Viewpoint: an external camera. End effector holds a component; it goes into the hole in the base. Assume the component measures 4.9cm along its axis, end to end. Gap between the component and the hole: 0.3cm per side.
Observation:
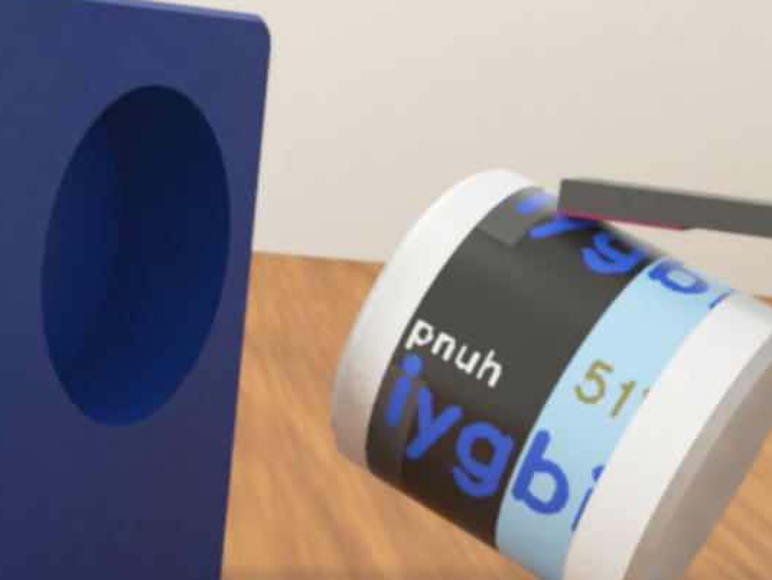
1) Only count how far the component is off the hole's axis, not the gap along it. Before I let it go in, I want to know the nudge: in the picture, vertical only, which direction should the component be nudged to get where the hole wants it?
Up

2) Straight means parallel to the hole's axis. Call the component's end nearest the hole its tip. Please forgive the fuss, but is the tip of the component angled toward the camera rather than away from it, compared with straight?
Yes

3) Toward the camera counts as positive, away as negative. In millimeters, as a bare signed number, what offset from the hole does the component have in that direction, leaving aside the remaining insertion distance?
-1.4

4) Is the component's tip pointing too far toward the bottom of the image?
No
